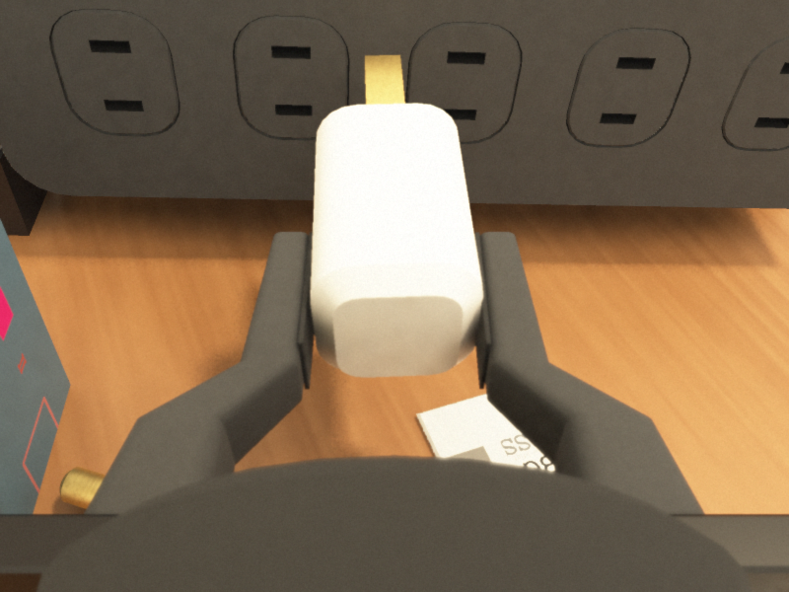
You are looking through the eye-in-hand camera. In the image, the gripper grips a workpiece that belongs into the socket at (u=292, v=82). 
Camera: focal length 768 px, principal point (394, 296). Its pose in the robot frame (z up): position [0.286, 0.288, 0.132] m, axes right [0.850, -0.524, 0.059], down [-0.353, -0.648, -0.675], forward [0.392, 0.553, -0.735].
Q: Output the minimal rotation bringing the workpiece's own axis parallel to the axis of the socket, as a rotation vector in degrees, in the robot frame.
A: [-1, 1, 0]
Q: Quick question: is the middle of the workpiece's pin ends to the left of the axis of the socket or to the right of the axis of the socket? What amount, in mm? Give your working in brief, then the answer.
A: Tip at (382, 88), socket at (292, 82)
Gap along the axis ≈ 8.4 mm
Pushed straight in, it lands at (381, 64)
Its miss has a component of 88.7 px to the right
Scale that way ≈ 5.21 px/mm
Offset = 88.7 / 5.21 = 17.0 mm
Final answer: Right, 17.0 mm
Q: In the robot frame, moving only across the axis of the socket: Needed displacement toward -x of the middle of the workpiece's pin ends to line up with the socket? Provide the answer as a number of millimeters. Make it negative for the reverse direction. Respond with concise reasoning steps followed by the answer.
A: Move to the right ≈ -17.0 mm, along [0.87, -0.49, -0.01]
Move away from the viewer ≈ 4.6 mm, along [-0.01, 0.01, -1.00]
x: -17.0 × 0.87 + 4.6 × -0.01 = -14.8 mm
Final answer: 14.8
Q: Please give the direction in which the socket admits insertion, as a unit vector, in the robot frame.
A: [0.49, 0.87, 0.00]
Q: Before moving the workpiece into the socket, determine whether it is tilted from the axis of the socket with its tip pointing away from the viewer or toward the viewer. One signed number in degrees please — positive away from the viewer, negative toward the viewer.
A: -1
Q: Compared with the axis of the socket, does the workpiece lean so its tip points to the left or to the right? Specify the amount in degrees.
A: 0 deg
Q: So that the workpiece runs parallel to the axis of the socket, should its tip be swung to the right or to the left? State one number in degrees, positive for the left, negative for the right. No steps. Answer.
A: 0
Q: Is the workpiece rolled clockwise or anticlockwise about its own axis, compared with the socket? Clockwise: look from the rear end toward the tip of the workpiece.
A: Anticlockwise
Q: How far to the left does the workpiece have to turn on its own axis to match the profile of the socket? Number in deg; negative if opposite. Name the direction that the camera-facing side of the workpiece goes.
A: -3
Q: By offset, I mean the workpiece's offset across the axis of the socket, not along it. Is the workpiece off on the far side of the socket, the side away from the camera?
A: No
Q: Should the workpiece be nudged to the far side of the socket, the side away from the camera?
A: Yes
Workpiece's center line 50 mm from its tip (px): (395, 292)
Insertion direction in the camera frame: [-0.04, -0.74, 0.67]
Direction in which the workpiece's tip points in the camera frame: [-0.04, -0.75, 0.66]
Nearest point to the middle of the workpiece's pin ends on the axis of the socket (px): (290, 106)
